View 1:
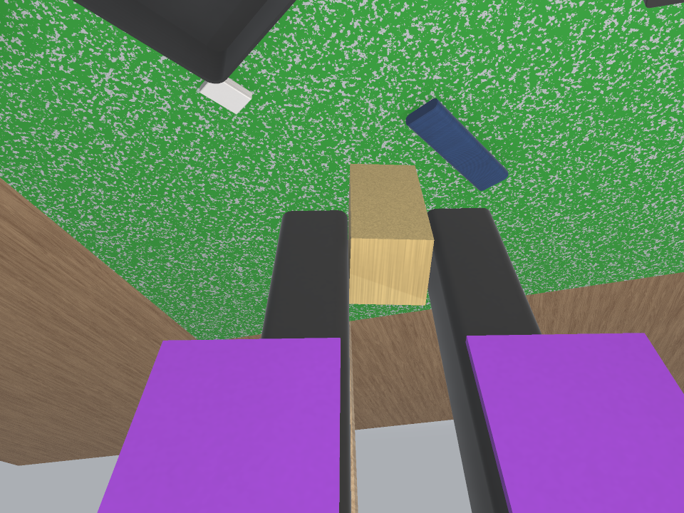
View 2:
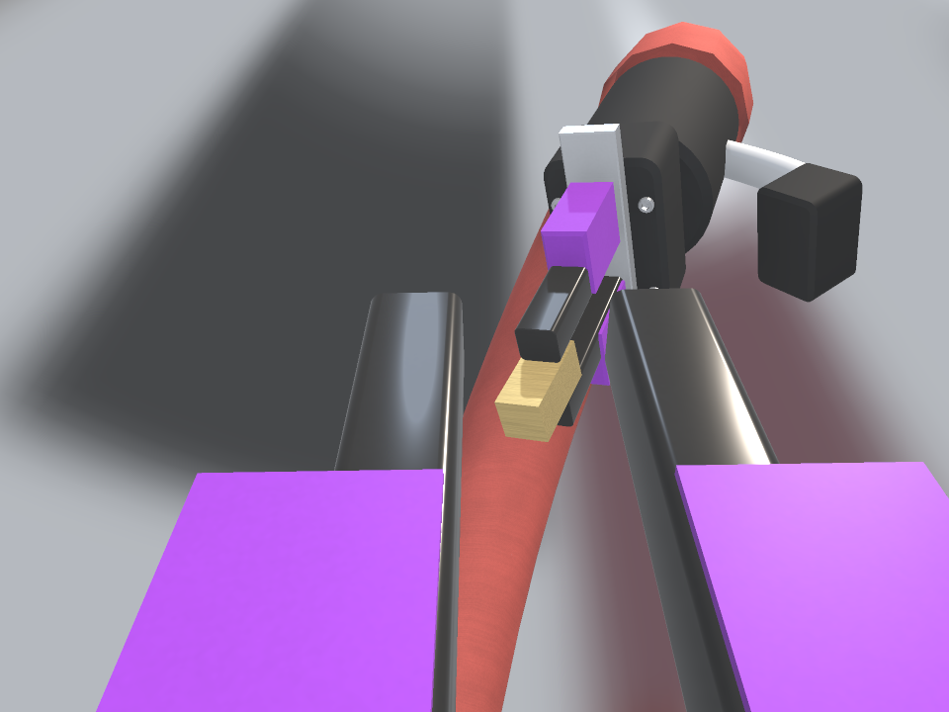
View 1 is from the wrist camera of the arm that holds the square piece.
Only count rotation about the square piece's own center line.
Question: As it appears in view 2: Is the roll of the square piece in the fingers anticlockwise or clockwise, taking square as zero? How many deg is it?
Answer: 2 degrees anticlockwise

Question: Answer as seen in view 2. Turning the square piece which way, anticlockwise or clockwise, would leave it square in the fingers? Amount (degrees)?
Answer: 2 degrees clockwise
